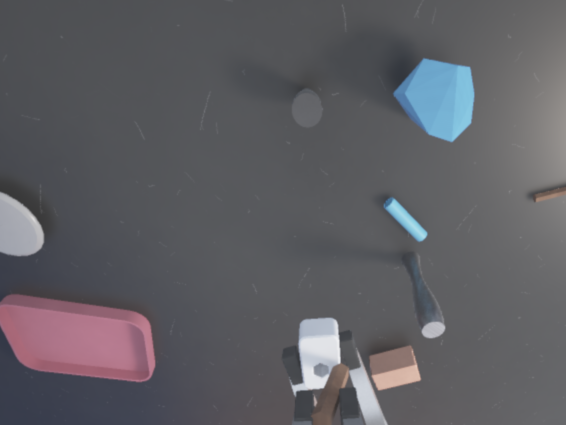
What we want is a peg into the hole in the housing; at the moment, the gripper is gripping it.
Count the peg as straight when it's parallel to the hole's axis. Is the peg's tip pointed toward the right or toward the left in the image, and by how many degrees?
Toward the right, 13°
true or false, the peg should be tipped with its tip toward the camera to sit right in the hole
true
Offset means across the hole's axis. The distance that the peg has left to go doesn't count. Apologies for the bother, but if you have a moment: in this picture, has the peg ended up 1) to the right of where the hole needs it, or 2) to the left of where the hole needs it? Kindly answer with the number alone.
1
